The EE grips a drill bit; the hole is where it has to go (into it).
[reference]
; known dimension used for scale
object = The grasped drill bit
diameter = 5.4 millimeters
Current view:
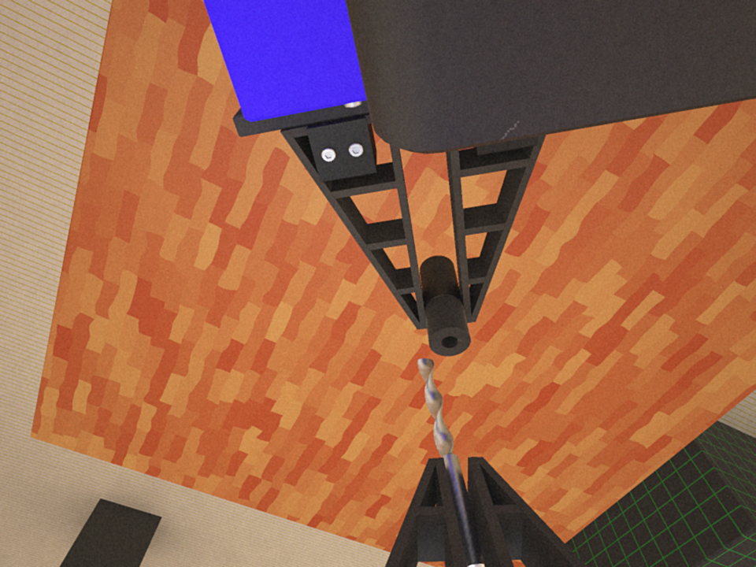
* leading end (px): (425, 360)
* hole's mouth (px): (449, 342)
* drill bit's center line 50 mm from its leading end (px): (462, 515)
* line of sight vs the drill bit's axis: 51.7 degrees
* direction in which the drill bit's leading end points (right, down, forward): [-0.11, -0.65, 0.75]
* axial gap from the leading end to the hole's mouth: 9.8 mm
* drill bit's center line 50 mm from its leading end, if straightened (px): (442, 514)
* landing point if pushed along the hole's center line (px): (422, 339)

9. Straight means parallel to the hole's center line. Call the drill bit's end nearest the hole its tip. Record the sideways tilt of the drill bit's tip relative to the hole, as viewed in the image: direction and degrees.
Left, 5.4°

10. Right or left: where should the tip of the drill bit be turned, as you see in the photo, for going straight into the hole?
right

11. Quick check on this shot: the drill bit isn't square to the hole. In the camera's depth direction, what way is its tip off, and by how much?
Toward the camera, 2.8°

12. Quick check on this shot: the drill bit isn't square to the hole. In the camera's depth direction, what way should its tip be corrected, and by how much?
Away from the camera, 2.8°

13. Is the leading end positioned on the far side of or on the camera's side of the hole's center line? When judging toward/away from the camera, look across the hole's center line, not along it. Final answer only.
camera's side

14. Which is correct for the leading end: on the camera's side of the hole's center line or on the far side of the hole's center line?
camera's side
